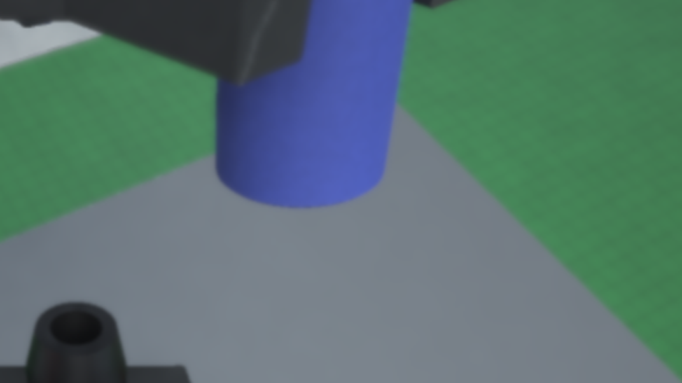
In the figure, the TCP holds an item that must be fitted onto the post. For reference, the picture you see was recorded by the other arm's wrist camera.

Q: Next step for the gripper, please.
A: Swing the item's back end 7 degrees right, pivoting on its leading end. Shift the item 19.9 mm left and 10.7 mm toward the camera. Then slide it straight on.
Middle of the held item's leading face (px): (297, 168)
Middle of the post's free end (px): (76, 327)
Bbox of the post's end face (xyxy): [34, 301, 117, 355]
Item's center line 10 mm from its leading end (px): (306, 64)
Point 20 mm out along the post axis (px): (75, 145)
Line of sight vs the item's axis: 63 degrees
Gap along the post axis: 14.1 mm
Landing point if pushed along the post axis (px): (272, 284)
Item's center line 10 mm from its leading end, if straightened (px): (320, 65)
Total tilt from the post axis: 7 degrees
